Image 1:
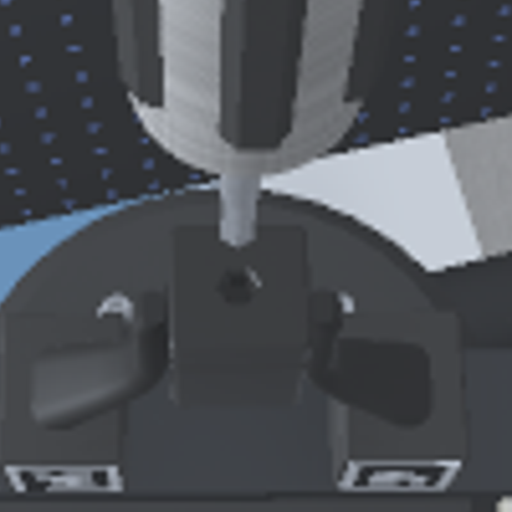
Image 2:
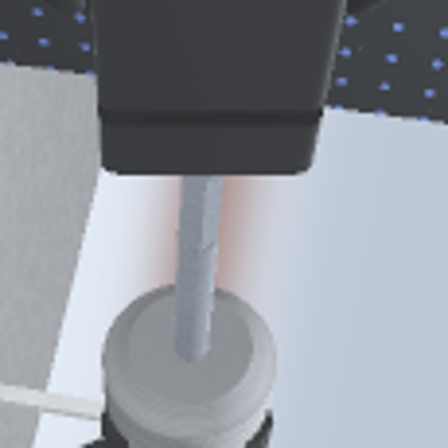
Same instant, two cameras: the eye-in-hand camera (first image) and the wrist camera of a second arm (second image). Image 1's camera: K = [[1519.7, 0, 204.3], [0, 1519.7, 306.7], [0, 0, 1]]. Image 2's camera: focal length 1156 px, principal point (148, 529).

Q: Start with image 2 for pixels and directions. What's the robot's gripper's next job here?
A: Turn the grasped driver 24 deg clockwise, as seen from its tail end. Move the grasped driver 2.0 mm nearer to the camera. Then push it straight in.
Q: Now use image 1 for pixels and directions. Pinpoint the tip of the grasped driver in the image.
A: (237, 231)
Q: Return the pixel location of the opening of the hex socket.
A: (239, 286)
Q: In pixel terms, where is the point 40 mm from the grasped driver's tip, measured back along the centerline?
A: (248, 35)
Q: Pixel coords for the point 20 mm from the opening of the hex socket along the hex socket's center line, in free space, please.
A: (244, 213)
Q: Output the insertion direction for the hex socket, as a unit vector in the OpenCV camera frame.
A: [0.00, 0.34, 0.94]
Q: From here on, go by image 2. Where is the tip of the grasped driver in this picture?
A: (203, 165)
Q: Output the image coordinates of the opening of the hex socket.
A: (205, 95)
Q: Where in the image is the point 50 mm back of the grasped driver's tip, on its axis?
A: (185, 417)
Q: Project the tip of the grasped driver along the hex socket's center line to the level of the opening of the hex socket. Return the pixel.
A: (209, 74)
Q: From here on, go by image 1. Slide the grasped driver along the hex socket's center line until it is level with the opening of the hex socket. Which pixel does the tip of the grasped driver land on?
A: (235, 269)
